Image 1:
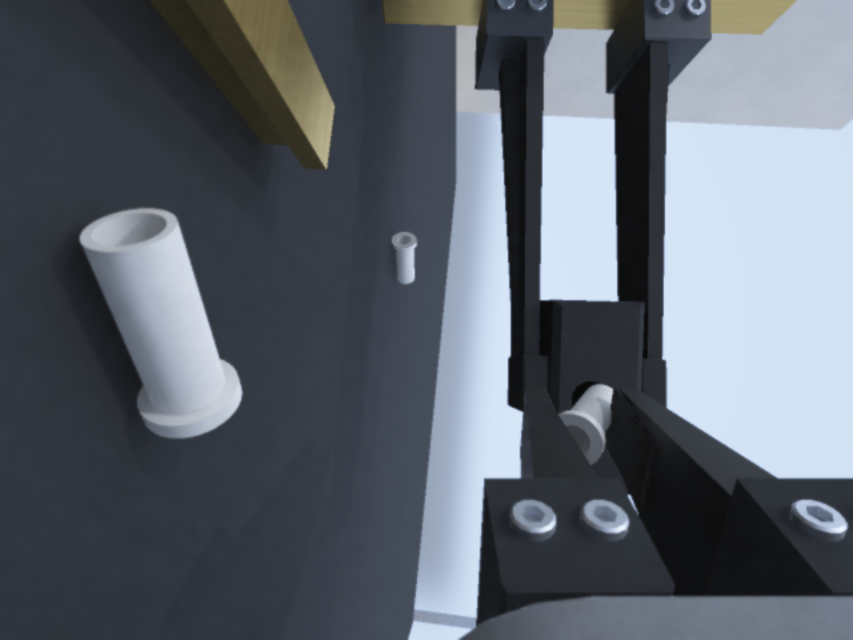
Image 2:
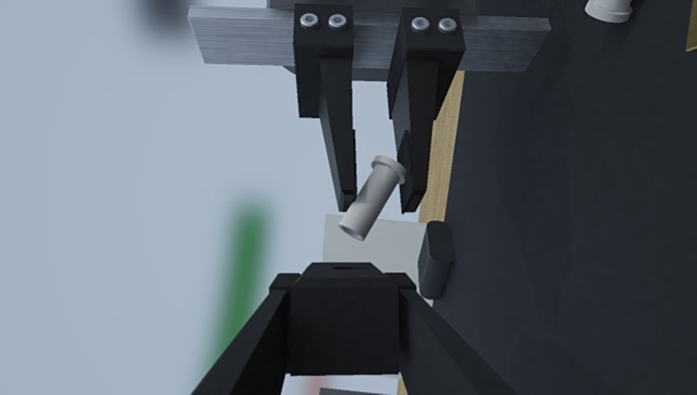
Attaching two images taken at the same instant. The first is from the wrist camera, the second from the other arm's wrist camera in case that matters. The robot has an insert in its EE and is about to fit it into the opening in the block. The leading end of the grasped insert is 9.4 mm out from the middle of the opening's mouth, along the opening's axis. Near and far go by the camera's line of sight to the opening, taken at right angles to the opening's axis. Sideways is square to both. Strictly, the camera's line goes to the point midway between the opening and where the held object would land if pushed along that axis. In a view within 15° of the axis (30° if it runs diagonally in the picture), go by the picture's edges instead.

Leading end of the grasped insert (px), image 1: [601, 401]
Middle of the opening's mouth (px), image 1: [590, 399]
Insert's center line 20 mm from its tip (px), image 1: [577, 436]
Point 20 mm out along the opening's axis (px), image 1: [622, 417]
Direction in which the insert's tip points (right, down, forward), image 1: [0.52, -0.21, 0.83]
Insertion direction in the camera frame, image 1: [0.00, -0.02, 1.00]
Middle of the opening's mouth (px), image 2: [349, 268]
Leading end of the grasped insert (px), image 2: [351, 232]
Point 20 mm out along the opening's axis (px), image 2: [349, 193]
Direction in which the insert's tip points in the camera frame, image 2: [-0.51, 0.81, -0.29]
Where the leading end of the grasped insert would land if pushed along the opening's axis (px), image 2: [351, 268]
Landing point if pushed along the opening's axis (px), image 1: [588, 394]

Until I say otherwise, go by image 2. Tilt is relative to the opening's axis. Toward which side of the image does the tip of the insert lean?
Left

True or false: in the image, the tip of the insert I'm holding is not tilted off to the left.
False

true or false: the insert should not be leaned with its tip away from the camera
false

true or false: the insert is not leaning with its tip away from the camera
true

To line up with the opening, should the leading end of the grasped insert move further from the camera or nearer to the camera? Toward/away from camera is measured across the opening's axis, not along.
Further

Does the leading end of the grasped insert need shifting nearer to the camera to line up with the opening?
No
